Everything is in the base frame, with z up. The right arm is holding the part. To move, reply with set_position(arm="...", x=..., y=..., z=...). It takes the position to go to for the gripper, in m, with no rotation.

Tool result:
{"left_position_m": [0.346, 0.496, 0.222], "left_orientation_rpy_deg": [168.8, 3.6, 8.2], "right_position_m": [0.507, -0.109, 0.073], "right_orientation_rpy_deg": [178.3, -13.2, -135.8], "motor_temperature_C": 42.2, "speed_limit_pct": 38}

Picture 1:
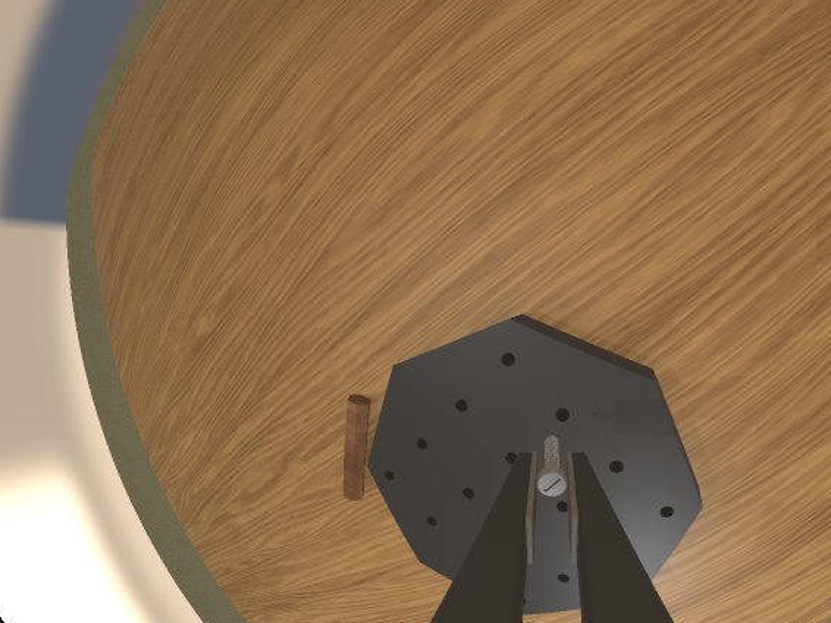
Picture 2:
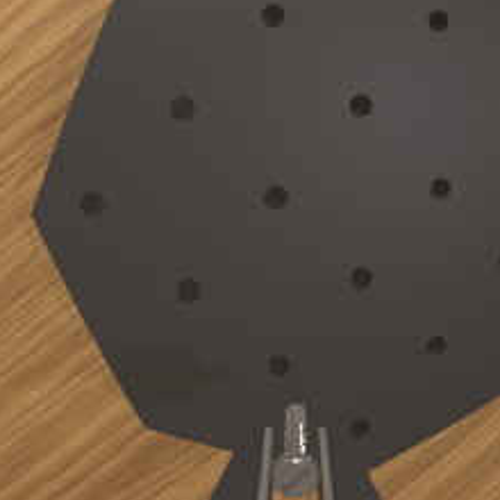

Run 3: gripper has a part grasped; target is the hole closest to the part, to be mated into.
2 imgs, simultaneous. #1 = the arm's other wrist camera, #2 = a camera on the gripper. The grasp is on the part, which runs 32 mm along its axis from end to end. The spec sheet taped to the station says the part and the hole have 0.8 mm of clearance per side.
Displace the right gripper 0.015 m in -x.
set_position(arm="right", x=0.492, y=-0.109, z=0.073)
